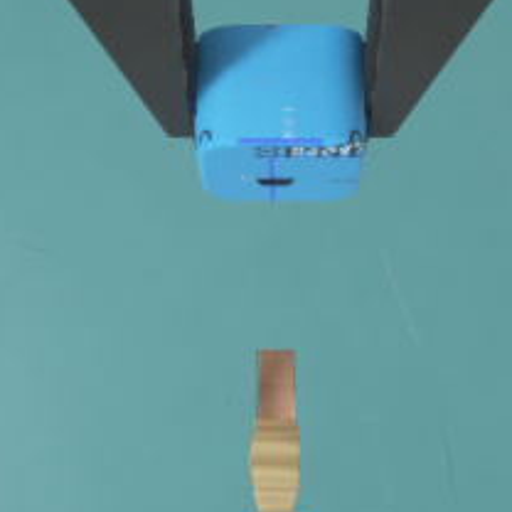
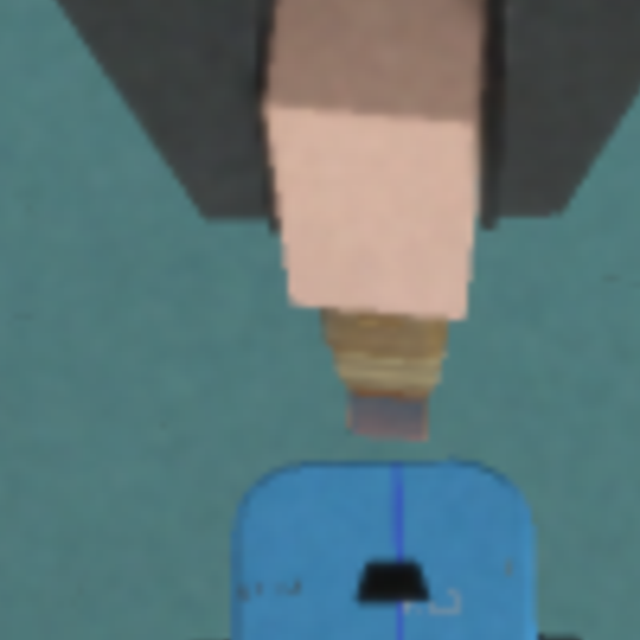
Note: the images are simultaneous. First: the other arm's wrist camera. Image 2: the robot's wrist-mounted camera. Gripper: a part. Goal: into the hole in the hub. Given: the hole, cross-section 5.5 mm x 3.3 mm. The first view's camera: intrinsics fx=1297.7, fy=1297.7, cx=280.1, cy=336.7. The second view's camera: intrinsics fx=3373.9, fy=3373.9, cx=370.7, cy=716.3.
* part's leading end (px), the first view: (275, 352)
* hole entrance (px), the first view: (275, 181)
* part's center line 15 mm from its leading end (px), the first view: (275, 460)
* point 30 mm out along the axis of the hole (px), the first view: (275, 397)
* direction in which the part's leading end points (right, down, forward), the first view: [0.00, -0.95, 0.31]
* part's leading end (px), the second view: (390, 417)
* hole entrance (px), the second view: (392, 581)
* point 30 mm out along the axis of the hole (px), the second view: (389, 419)
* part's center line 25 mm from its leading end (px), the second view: (386, 300)
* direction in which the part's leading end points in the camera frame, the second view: [0.02, 0.19, 0.98]
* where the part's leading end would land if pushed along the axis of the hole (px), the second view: (393, 543)
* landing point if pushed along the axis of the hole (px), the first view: (275, 188)
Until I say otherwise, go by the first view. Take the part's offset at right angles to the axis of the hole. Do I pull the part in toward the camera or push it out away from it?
Pull it in toward the camera, 3 mm.
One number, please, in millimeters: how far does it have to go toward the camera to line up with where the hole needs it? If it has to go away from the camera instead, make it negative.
+3 mm
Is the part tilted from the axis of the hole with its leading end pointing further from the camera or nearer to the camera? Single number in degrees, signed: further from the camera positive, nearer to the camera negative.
7.0
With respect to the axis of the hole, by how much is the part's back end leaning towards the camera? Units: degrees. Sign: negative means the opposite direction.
7.0
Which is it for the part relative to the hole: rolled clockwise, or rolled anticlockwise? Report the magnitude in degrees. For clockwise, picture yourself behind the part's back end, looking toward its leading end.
6.3° clockwise
